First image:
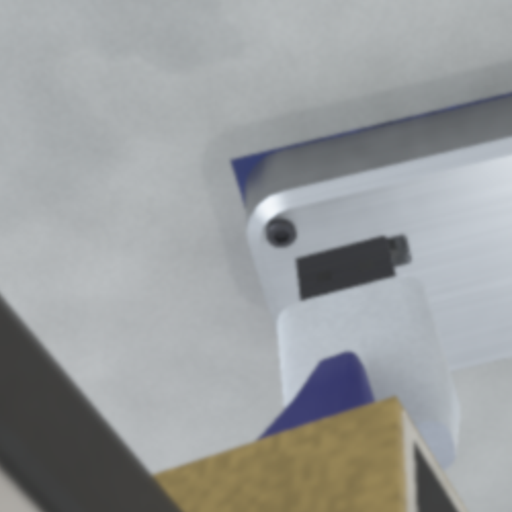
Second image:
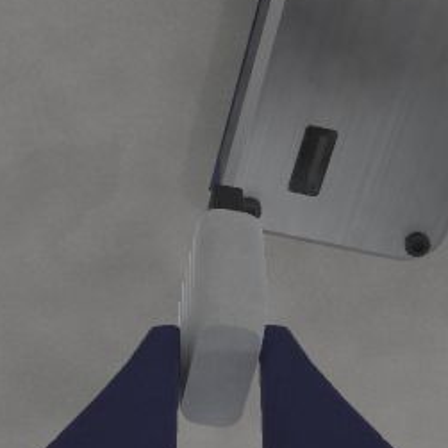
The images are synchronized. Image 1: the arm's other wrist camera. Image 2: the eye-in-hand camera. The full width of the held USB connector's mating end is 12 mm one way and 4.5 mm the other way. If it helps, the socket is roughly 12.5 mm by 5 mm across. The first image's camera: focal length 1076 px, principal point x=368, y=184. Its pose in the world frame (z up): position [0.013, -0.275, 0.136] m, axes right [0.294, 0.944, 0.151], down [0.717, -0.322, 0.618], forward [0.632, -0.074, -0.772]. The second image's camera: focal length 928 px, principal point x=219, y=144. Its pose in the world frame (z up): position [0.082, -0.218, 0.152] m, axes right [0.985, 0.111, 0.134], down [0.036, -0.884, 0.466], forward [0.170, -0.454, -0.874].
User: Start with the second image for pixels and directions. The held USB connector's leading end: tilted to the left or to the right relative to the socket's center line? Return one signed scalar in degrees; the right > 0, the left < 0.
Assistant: 0
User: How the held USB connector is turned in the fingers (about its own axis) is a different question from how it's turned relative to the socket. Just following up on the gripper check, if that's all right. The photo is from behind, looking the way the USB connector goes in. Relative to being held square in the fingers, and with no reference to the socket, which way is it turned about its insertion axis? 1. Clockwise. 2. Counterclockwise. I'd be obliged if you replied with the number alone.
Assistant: 1
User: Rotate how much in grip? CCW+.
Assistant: +12°
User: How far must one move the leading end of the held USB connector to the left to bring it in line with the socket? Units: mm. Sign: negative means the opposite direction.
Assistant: -16
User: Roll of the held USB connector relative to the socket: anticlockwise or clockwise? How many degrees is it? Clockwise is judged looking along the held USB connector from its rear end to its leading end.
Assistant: anticlockwise, 1°
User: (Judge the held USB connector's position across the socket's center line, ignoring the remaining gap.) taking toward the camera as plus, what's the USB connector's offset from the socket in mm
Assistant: +3 mm
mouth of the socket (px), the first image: x=367, y=258
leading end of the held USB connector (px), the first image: x=344, y=259
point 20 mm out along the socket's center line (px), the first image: x=385, y=340
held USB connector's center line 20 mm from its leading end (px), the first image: x=362, y=359
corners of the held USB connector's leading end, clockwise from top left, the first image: x=294, y=257, x=385, y=233, x=392, y=261, x=303, y=284
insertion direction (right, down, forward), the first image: [-0.12, -0.51, 0.85]
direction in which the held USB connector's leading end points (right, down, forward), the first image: [-0.12, -0.51, 0.85]
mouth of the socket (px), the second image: x=312, y=161
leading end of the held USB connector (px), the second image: x=220, y=219
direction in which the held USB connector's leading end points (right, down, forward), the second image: [0.00, -0.44, 0.90]
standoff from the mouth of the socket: 21 mm
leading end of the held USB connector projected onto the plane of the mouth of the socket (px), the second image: x=220, y=156
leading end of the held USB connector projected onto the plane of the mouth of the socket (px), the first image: x=328, y=177
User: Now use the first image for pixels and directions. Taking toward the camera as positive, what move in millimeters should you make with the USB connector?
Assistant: -16 mm
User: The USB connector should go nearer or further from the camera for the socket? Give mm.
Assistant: Further, 16 mm.
